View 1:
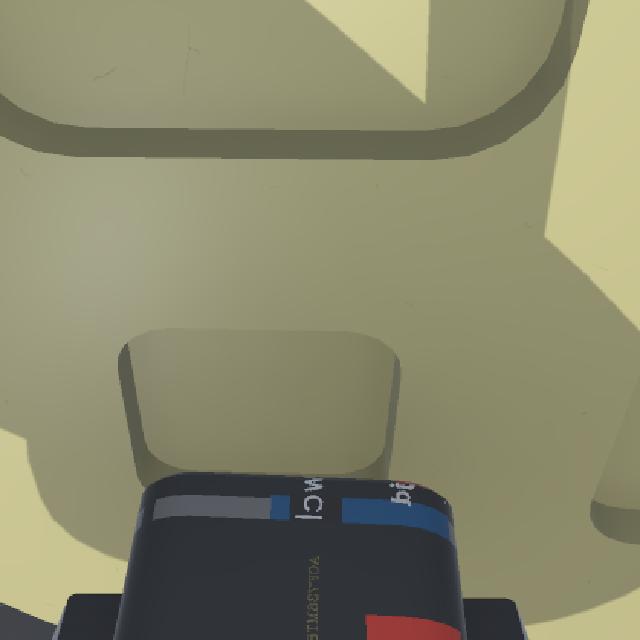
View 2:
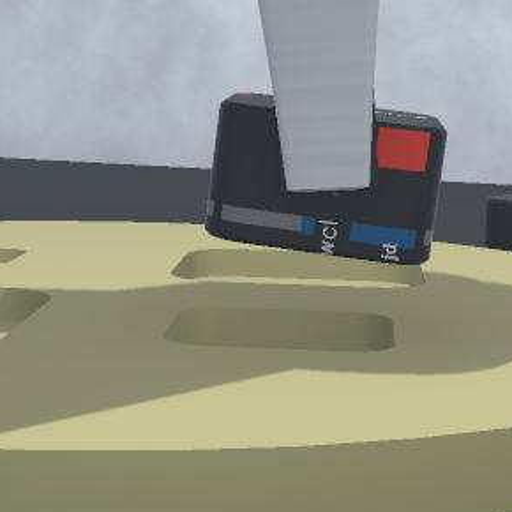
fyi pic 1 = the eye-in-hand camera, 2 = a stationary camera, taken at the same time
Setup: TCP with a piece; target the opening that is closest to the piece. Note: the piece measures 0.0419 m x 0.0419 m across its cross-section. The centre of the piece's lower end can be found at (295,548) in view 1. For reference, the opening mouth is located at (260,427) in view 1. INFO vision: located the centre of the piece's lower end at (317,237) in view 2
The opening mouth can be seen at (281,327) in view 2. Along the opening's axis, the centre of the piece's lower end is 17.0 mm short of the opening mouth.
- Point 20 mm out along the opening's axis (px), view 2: (283,224)
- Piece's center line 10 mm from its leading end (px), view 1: (292,618)
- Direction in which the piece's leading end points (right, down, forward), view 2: [-0.11, 0.99, 0.13]
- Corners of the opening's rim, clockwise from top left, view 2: (183,305), (392,313), (396,353), (157,343)

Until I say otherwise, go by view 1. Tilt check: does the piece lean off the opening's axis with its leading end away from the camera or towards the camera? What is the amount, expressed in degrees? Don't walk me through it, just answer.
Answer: Towards, 6°

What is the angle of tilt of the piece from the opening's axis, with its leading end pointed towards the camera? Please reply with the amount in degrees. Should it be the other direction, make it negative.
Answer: 6
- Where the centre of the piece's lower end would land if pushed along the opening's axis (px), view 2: (315,323)

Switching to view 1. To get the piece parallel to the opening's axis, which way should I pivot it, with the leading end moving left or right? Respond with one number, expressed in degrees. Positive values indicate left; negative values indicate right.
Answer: 1

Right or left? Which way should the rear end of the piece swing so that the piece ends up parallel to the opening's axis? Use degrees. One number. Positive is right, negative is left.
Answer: 1

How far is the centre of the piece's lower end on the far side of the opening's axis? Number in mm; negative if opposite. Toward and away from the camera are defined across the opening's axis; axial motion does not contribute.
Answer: 6

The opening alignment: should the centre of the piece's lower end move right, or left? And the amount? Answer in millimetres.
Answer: Left, 6 mm

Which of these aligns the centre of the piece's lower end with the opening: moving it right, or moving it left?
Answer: Left
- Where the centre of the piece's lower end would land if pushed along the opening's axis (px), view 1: (297,453)
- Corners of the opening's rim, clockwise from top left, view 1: (109,327), (406,332), (384,510), (142,504)
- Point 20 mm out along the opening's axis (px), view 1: (253,541)
